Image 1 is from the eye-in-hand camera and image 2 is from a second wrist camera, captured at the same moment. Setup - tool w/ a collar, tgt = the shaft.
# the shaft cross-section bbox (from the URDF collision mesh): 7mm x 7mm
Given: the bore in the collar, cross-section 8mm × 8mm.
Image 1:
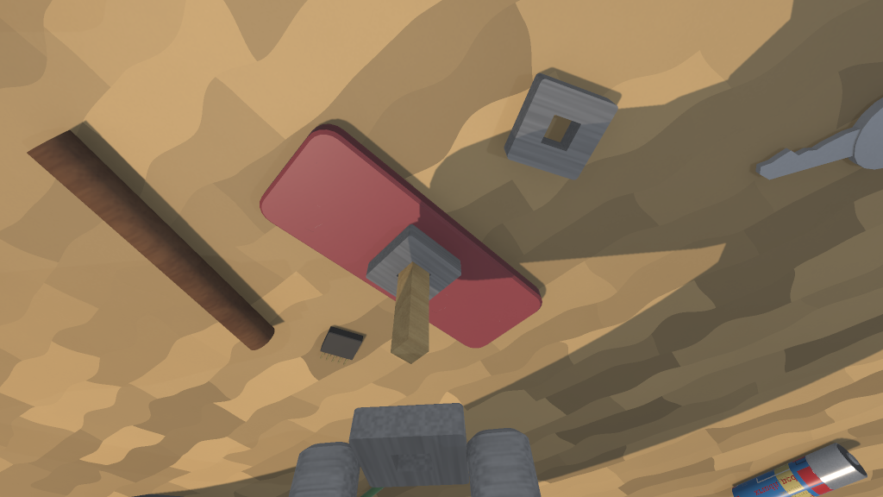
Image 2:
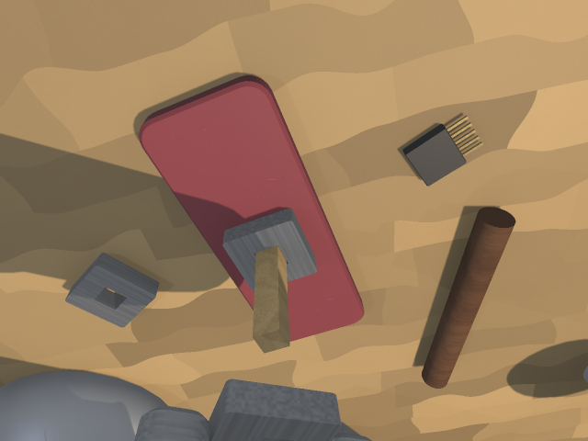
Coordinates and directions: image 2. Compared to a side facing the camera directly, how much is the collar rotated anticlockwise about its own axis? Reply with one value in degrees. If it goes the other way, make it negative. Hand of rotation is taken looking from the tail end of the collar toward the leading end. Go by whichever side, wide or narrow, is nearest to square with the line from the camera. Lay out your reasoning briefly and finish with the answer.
Across its leading end, its midline runs from (212, 409) to (317, 422)
Square to the camera, that would run from (211, 419) to (320, 412)
So it's rolled about 19° clockwise
=> -19
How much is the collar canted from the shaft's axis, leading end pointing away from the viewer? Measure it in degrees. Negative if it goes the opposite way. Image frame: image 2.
1
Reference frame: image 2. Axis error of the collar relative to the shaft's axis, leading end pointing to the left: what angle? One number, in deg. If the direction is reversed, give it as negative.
2
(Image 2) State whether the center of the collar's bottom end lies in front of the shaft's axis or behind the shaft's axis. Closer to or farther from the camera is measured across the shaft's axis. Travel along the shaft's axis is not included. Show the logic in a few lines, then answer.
Image 2: leading end at (266, 416), shaft at (271, 341)
Image 1: leading end at (414, 432), shaft at (409, 352)
Let g be the gap along the axis, d the offset away from image 2's camera, and s the offset to the right in image 2
s ≈ -1.0 mm
In image 2 it looks 14.6 mm out along the axis: 0.8 g + 0.61 d = 14.6
In image 1 it looks 16.9 mm out along the axis: 0.78 g - 0.56 d + 0.29 s = 16.9
Solving: g = 20.2 mm, d = -2.6 mm
=> in front
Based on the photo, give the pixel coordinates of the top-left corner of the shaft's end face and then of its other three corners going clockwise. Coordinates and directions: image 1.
(390, 352), (408, 339), (428, 351), (411, 364)
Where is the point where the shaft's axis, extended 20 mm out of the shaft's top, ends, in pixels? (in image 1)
(405, 426)
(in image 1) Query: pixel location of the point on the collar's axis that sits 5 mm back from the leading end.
(413, 455)
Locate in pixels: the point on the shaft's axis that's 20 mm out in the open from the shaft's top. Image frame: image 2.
(271, 421)
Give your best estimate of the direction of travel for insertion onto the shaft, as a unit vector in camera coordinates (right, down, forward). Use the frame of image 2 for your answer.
[-0.05, -0.61, 0.79]
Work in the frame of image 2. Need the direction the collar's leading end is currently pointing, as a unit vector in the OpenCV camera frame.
[-0.08, -0.59, 0.80]
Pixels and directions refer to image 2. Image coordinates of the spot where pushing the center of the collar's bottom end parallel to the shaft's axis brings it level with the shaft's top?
(267, 335)
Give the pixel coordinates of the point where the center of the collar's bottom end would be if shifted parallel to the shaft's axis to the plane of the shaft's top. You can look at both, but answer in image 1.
(417, 356)
